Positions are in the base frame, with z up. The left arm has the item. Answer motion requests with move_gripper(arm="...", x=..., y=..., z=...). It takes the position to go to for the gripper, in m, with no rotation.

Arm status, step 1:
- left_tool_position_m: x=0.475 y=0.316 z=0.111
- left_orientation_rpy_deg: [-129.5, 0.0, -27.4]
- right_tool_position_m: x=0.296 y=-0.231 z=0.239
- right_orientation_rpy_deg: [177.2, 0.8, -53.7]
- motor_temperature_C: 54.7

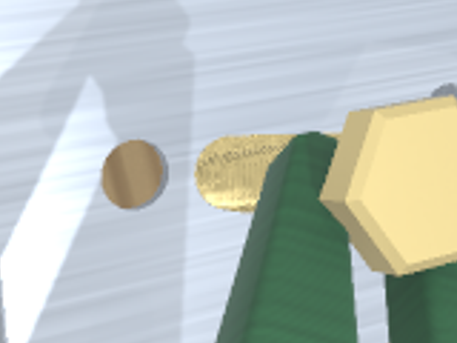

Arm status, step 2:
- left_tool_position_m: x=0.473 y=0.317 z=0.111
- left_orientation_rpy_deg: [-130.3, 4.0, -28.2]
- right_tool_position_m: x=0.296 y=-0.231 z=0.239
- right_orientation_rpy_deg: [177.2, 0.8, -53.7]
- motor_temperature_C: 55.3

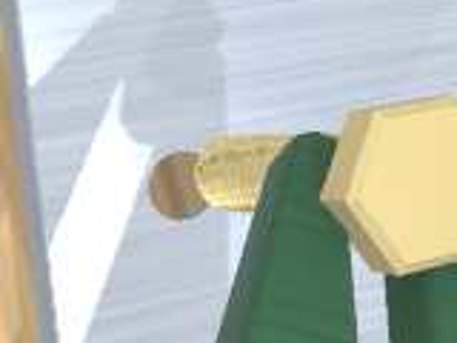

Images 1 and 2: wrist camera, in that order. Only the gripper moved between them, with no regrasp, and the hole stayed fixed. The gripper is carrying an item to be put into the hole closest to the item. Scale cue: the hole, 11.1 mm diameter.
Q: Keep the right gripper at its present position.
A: move_gripper(arm="right", x=0.296, y=-0.231, z=0.239)
